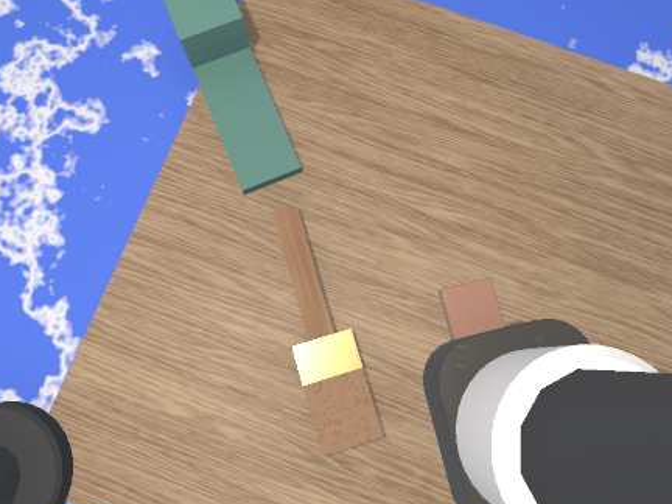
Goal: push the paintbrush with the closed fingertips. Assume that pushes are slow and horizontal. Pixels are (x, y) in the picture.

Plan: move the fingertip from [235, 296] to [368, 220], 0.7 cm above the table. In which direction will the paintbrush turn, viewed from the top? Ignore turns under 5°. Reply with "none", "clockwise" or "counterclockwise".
clockwise
